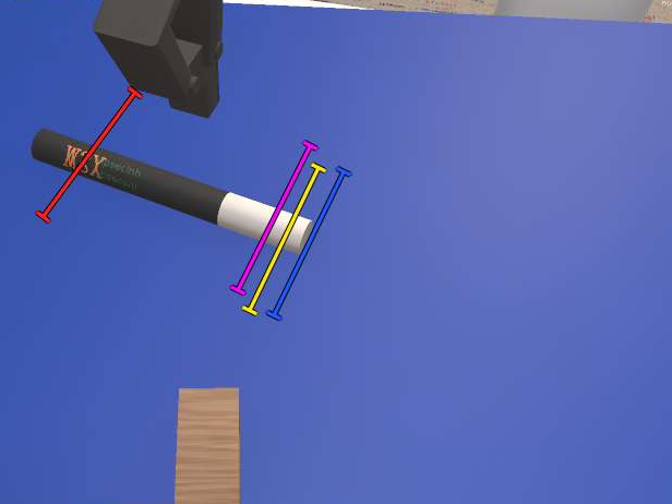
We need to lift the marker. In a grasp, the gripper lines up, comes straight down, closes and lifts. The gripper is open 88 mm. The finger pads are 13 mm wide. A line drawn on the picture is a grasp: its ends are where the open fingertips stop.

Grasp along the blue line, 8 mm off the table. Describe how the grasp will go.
It's held firmly, and lifts cleanly.
